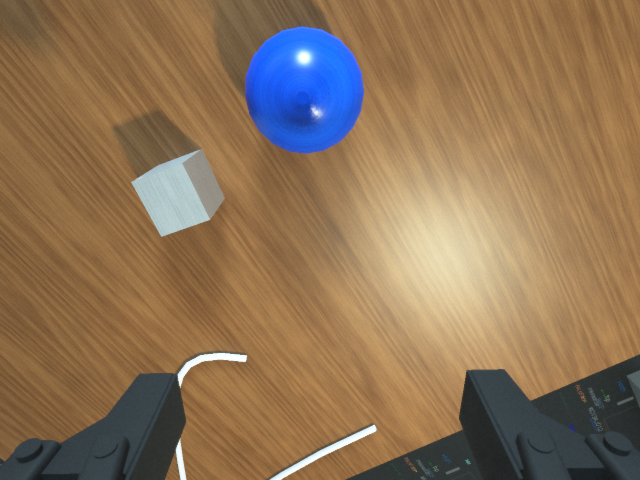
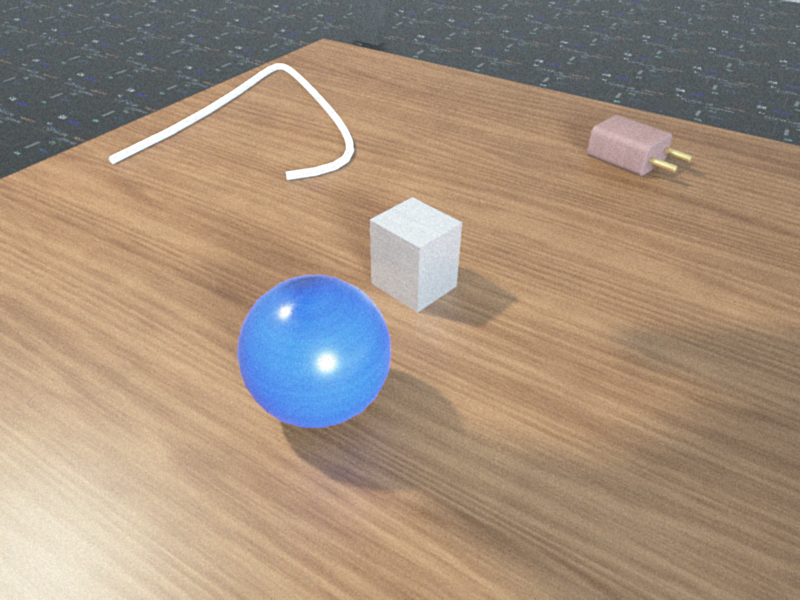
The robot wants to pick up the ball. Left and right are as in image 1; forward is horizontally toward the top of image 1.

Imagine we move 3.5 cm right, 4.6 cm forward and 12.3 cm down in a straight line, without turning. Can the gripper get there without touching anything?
No
